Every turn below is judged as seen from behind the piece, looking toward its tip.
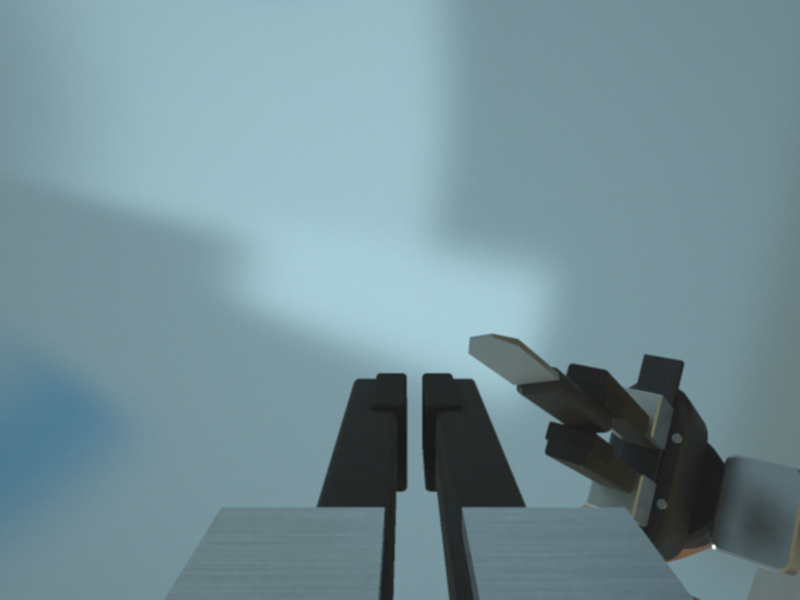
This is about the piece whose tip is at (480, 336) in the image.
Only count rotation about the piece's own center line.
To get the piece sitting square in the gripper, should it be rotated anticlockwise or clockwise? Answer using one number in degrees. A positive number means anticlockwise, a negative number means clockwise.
18
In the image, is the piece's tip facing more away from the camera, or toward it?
Toward
